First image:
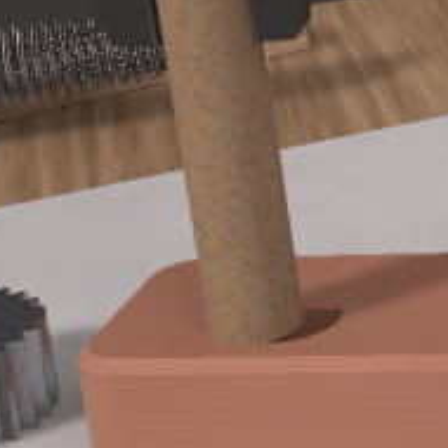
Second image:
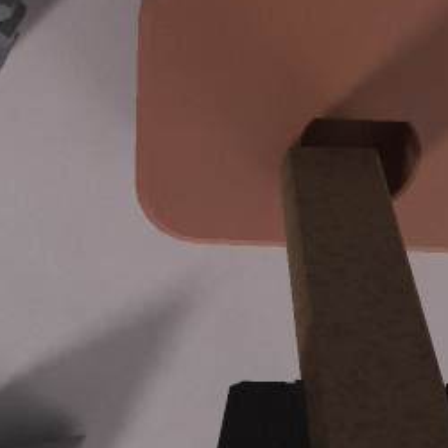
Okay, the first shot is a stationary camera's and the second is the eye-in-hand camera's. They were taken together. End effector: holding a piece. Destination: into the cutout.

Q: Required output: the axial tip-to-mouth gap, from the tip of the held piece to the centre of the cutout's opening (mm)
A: 1 mm
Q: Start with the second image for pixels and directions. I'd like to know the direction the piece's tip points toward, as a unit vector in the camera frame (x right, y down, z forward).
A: [0.01, -0.31, 0.95]
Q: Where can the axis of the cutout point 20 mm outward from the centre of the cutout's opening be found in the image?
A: (375, 220)
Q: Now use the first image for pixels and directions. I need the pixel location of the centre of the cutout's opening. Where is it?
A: (286, 319)
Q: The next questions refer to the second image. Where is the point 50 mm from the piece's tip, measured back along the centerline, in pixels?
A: (374, 400)
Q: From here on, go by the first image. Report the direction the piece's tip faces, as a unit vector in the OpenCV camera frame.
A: [0.08, 0.95, 0.29]
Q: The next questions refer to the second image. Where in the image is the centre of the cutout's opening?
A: (358, 155)
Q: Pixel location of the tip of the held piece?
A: (330, 174)
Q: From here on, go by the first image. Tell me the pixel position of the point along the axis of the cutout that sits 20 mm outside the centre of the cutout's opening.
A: (270, 202)
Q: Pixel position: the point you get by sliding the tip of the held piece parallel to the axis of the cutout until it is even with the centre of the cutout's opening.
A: (257, 327)
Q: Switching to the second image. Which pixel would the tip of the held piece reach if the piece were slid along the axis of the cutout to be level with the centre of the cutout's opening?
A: (330, 172)
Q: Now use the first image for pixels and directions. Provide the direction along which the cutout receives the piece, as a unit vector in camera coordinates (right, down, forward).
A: [0.08, 0.97, 0.24]
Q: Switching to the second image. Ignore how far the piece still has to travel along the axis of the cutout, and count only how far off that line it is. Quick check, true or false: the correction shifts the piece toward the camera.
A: True
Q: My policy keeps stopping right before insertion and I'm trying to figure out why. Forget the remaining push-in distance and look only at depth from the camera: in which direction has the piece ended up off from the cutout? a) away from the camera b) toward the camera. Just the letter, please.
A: a
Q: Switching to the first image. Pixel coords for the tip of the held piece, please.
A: (256, 324)
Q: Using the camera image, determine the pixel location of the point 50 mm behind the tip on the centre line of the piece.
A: (211, 29)
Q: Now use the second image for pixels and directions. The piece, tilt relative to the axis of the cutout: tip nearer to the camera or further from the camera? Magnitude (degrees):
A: nearer, 2.7°
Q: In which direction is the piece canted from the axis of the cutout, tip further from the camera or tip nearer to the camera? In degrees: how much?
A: nearer, 2.7°
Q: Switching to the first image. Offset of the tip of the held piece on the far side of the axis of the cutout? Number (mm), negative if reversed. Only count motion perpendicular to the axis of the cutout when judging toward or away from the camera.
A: -1
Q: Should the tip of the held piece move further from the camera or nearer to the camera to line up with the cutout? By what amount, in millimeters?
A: further, 1 mm
